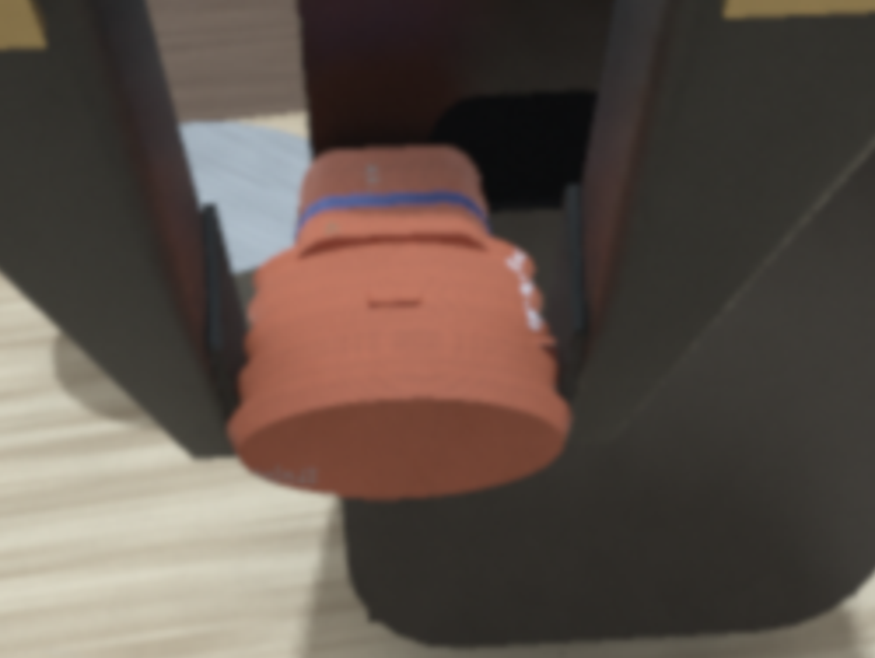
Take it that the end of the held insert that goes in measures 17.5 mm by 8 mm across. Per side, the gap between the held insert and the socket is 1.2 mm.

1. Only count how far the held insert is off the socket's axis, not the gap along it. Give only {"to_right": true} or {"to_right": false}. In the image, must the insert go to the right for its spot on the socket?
{"to_right": true}
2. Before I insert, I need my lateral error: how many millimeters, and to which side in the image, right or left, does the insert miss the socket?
13.6 mm, left
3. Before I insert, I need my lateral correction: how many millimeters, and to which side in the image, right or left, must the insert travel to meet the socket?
13.6 mm, right
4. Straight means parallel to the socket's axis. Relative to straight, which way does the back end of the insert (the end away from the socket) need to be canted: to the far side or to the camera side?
Far side
